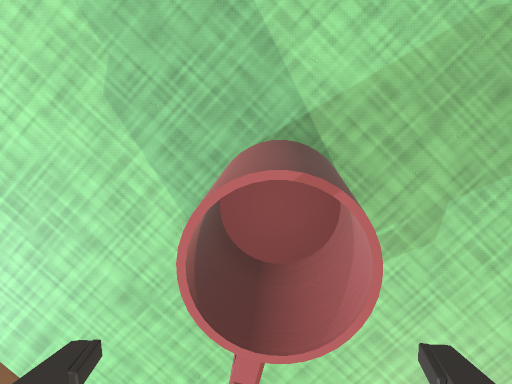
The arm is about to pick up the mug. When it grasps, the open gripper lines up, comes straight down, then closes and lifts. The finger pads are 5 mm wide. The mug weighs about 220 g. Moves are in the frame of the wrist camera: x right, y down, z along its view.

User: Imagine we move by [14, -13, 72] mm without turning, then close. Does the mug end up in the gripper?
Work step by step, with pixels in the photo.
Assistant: Open fingertips: [188, 263] and [390, 263]
Their height above the table: 65 mm
Way in: clear.
The fingers overlap it by 33 mm from their tips.
Width at the pads: 71 mm
Once gripped, the pads press on it about 10° from head-on.
Weight: about 220 g
Center of mass: [276, 239], 4 mm horizontally from the middle of where it's gripped
The pads can hold that.
Answer: Yes.
